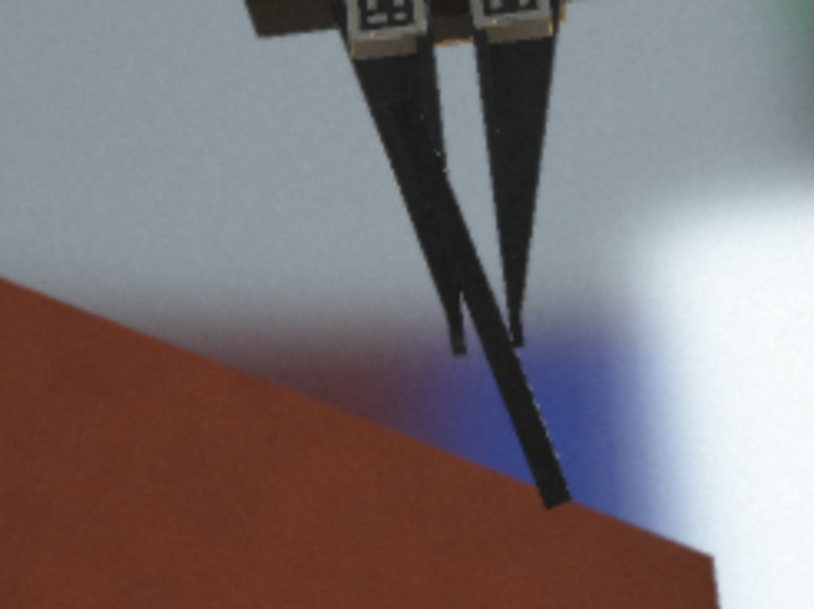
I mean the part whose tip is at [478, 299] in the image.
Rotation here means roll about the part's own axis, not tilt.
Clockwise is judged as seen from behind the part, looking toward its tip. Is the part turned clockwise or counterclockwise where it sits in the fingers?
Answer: clockwise
